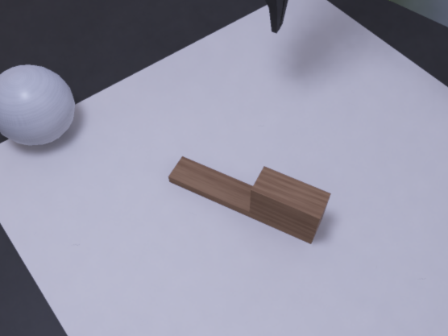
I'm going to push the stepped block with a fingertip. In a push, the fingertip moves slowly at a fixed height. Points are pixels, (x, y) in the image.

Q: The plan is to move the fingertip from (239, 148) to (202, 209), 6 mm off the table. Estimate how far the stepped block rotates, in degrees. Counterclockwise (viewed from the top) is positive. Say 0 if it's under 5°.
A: 34
